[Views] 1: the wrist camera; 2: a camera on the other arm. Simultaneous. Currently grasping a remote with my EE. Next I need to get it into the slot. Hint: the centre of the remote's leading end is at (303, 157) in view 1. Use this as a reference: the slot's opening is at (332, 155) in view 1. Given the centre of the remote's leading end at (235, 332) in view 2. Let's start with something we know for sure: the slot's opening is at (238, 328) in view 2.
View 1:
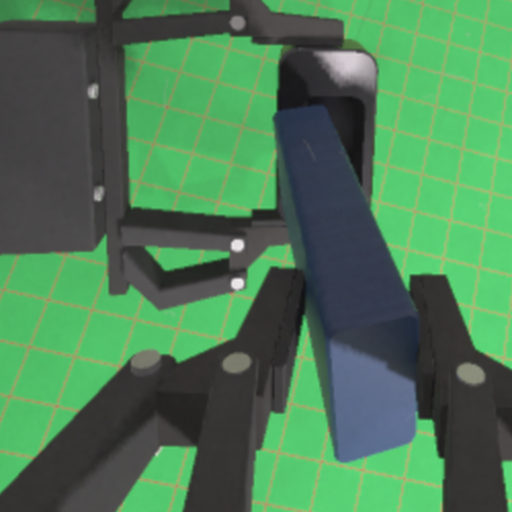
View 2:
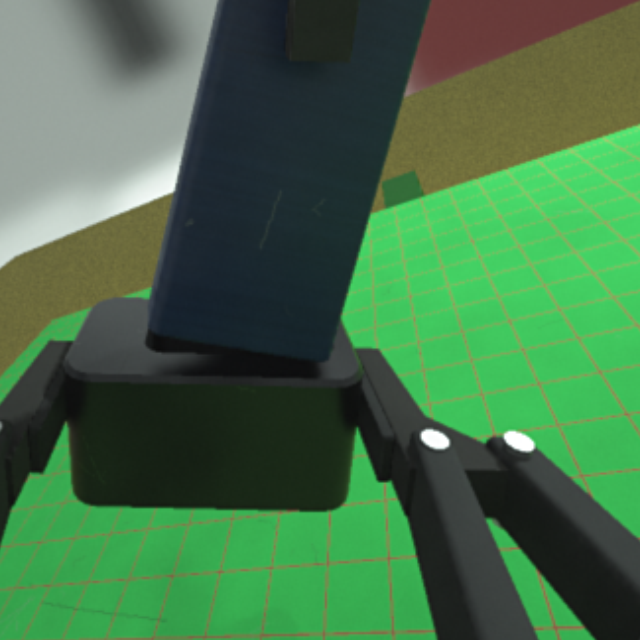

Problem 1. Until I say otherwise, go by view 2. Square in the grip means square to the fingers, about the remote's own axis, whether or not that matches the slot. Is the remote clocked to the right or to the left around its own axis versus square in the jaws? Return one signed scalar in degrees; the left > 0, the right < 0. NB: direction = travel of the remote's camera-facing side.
-4
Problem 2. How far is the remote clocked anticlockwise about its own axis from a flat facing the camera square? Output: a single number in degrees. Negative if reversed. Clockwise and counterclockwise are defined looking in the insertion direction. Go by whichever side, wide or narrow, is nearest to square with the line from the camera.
15
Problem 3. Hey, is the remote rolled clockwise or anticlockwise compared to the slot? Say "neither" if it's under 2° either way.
Anticlockwise
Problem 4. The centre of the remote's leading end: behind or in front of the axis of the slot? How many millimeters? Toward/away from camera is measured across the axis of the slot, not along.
In front, 10.3 mm
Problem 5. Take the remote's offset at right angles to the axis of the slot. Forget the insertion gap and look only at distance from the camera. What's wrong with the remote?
Too close to the camera.
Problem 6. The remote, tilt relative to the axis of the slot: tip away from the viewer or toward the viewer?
Toward
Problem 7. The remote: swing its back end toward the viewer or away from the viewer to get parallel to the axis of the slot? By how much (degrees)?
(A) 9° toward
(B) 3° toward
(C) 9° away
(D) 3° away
A
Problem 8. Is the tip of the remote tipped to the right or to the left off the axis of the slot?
Left
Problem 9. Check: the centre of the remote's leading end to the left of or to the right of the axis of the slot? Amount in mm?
Left, 0.7 mm
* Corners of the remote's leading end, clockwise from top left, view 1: (274, 112), (323, 105), (329, 198), (284, 206)
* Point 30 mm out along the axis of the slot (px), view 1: (339, 189)
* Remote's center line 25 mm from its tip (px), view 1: (316, 201)
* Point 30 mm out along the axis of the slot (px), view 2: (243, 207)
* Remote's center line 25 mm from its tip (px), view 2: (263, 220)
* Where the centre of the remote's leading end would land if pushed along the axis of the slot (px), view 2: (234, 353)
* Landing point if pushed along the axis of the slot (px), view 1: (303, 152)
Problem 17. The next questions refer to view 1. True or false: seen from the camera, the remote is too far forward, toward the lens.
True
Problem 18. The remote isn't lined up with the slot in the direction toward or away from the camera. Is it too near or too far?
Too near
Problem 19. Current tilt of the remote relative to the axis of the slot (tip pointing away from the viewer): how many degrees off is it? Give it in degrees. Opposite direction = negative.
-13
